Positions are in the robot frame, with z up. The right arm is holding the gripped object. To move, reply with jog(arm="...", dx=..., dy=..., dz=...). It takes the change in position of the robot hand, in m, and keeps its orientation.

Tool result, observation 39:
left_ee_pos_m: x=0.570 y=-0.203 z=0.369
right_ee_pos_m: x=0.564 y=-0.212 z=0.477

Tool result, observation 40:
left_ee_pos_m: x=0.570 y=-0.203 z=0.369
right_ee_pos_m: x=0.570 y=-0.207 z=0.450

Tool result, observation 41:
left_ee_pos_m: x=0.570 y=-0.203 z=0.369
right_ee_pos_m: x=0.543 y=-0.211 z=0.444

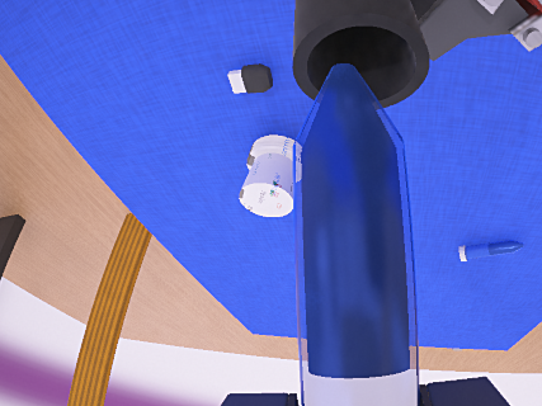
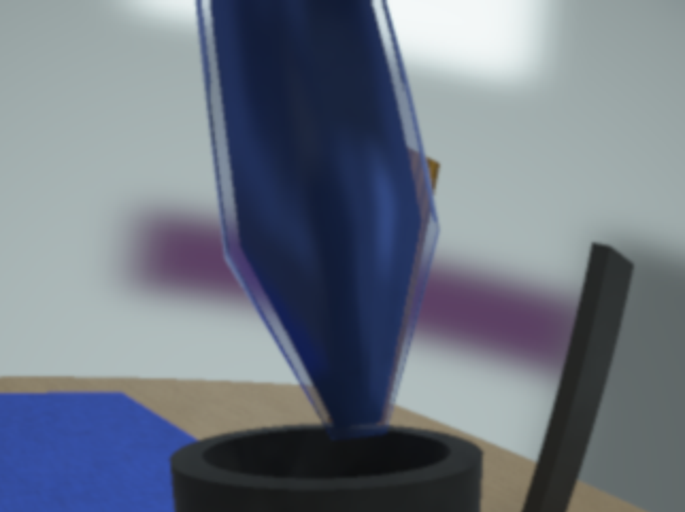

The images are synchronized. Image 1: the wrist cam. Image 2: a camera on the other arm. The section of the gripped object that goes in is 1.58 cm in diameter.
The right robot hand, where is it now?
x=0.543 y=-0.211 z=0.444

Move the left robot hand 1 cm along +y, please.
jog(arm="left", dx=0.000, dy=0.010, dz=0.000)
